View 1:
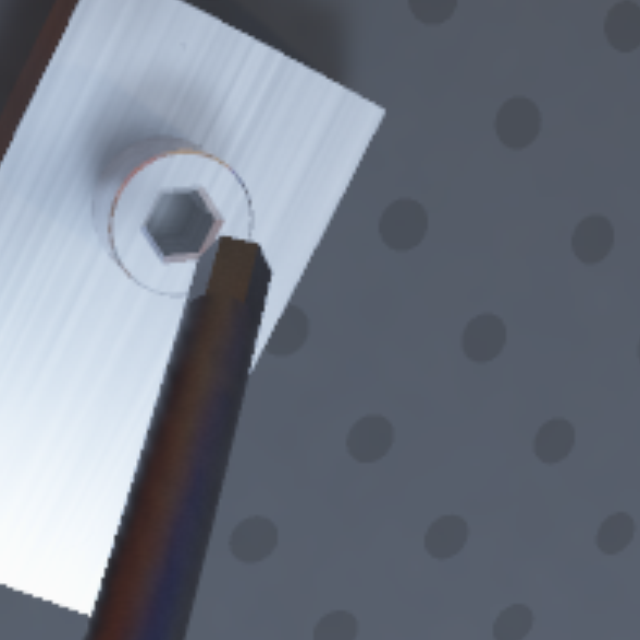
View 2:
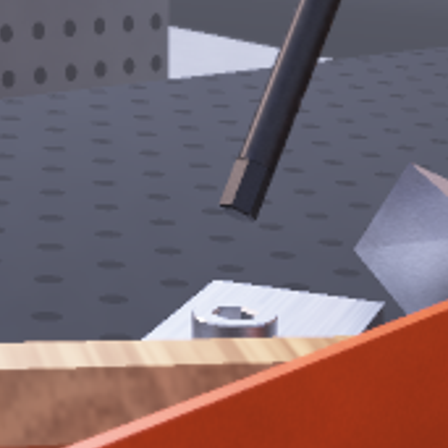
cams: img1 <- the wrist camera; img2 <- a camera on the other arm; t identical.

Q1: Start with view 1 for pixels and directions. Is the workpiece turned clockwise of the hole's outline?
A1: Yes.
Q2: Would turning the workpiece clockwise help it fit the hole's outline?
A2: No.
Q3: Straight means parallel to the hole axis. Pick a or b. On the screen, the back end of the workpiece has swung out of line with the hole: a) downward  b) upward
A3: a
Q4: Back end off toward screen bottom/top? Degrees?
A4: Toward screen bottom, 23°
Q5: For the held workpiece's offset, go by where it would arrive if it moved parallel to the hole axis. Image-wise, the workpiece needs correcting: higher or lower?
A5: Lower
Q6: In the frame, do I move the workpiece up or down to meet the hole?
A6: down
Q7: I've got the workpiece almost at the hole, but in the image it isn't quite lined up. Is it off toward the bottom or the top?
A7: top
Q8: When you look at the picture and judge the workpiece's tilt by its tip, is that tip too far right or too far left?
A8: The tip is too far right.
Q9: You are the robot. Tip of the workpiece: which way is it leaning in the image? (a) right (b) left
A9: a
